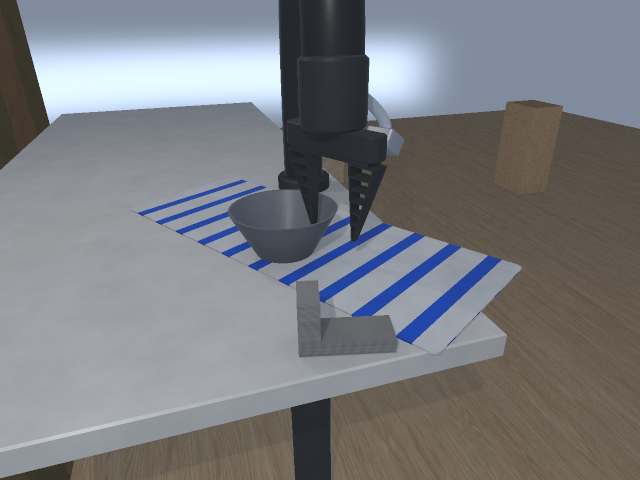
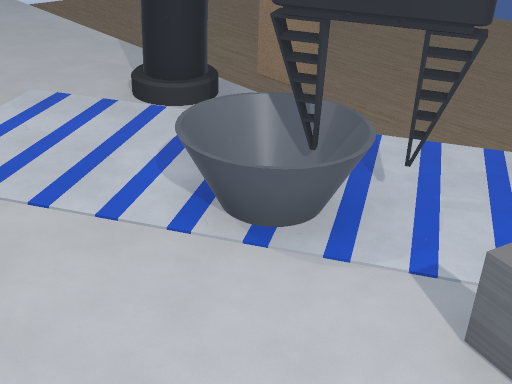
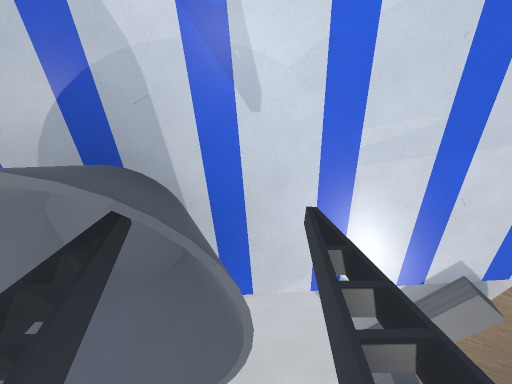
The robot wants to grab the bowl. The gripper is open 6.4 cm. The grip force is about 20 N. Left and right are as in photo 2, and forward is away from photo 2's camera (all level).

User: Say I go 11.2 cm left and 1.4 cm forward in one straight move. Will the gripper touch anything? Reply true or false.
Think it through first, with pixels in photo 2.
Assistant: Path of the gripper's tip: (359, 155) to (203, 143)
Height above the table: 3.1 cm to 3.1 cm
After 2.4 cm, a finger hits the bowl at (373, 128).
Answer: true
